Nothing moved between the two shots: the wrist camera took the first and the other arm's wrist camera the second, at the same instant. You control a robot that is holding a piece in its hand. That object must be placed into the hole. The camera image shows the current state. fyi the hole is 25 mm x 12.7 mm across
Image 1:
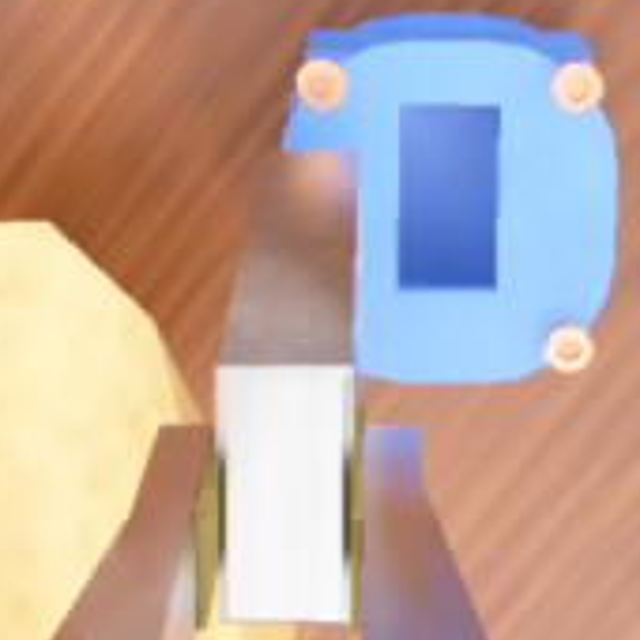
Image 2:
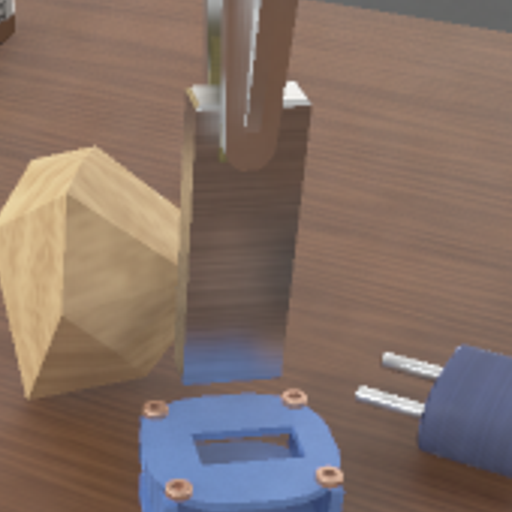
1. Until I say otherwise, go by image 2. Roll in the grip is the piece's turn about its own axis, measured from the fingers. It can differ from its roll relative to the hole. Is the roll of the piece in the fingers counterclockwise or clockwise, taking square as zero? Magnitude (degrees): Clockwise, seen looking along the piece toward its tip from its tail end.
0°
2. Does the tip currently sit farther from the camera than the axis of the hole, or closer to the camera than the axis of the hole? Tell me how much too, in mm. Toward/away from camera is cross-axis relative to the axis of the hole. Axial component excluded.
15.8 mm farther
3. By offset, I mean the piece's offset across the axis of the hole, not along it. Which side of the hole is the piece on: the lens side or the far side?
the far side
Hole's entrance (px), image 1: (448,199)
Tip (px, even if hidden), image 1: (312,241)
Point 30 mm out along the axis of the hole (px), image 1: (459,284)
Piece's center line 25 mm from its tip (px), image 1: (304,319)
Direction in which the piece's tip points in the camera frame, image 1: [0.02, -0.20, 0.98]
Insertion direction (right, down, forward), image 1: [0.02, -0.20, 0.98]
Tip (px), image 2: (226,370)
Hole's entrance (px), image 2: (248,445)
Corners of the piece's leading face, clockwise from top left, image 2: (178,363), (266,357), (275,378), (185,385)
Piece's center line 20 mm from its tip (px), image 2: (232,295)
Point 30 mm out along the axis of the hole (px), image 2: (259,332)
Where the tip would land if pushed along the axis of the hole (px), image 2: (223,405)
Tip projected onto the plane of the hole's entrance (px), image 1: (315,214)
